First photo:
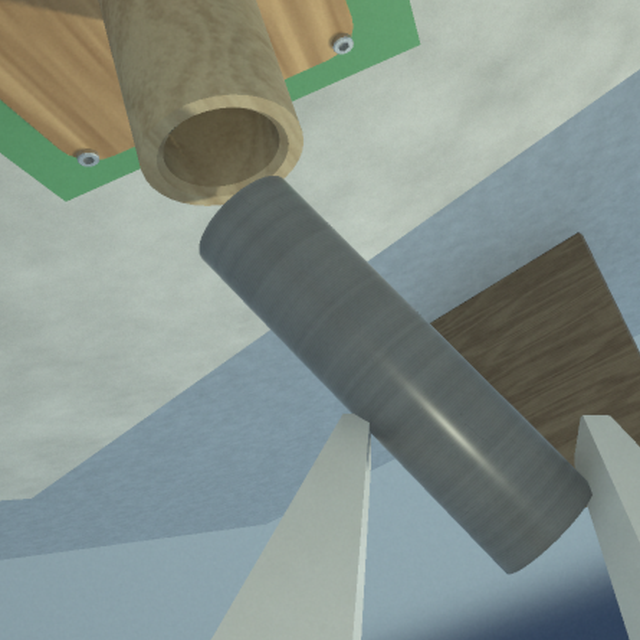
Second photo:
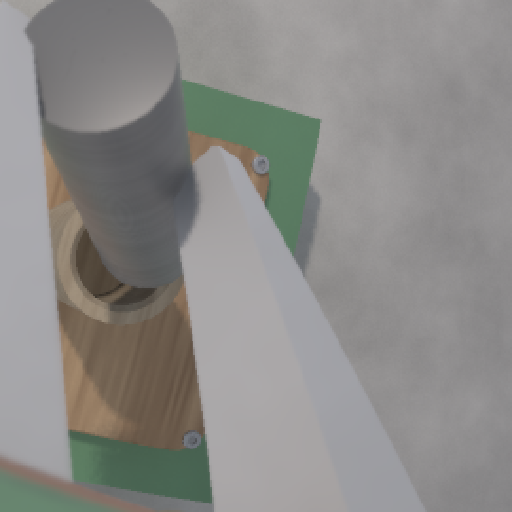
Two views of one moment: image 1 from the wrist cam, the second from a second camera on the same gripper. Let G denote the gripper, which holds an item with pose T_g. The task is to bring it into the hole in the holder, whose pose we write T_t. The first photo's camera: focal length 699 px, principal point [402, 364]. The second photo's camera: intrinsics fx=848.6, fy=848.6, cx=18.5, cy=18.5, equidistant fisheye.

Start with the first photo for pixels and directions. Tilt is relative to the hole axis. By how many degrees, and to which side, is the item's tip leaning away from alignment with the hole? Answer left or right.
26 degrees, left
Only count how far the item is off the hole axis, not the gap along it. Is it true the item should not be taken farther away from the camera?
Yes
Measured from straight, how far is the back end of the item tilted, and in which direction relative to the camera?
7°, away from the camera
